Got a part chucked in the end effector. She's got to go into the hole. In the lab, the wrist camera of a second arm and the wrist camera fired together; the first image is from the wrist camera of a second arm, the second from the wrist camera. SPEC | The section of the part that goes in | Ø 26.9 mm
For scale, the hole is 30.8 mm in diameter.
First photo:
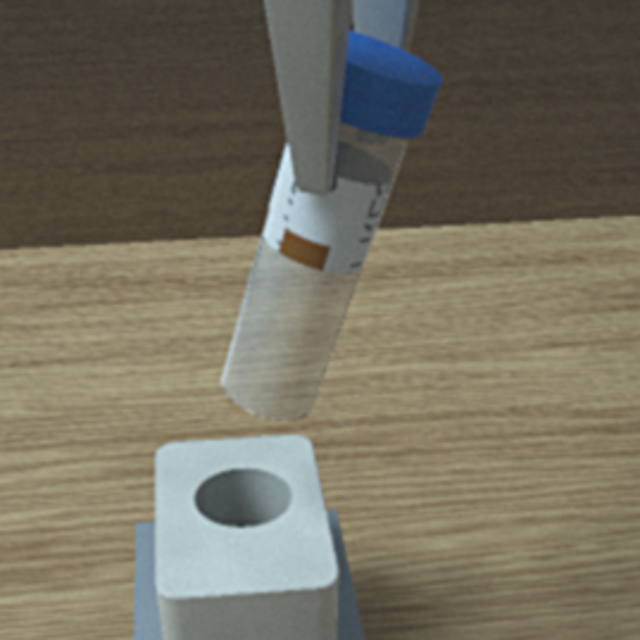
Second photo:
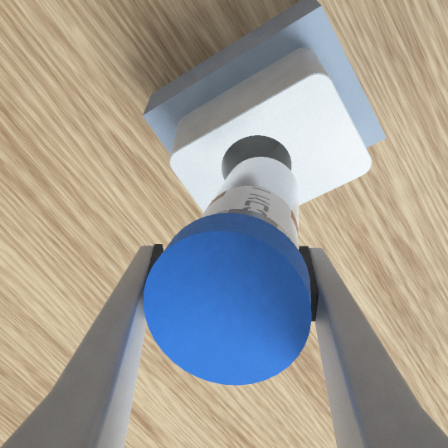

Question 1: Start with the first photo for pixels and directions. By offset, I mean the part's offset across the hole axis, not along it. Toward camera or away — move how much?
4.1 mm away from the camera.

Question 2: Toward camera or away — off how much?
4.1 mm toward the camera.

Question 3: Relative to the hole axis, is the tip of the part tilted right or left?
Left
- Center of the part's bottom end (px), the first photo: [266, 395]
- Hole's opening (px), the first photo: [243, 496]
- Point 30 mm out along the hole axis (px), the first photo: [238, 414]
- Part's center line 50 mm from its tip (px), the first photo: [320, 226]
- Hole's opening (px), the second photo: [256, 167]
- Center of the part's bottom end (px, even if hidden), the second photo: [261, 192]
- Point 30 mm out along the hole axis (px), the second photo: [259, 202]
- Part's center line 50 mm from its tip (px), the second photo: [246, 239]
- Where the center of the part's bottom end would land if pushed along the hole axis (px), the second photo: [256, 148]
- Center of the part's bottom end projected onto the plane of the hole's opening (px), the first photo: [270, 503]

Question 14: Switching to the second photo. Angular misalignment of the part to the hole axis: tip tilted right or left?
Right

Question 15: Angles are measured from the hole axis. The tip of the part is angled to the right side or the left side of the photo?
It is angled to the right side.

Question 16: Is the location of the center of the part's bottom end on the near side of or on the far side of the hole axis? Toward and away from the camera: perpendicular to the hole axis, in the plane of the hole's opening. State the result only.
Near side

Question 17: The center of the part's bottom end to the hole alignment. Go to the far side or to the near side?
Far side
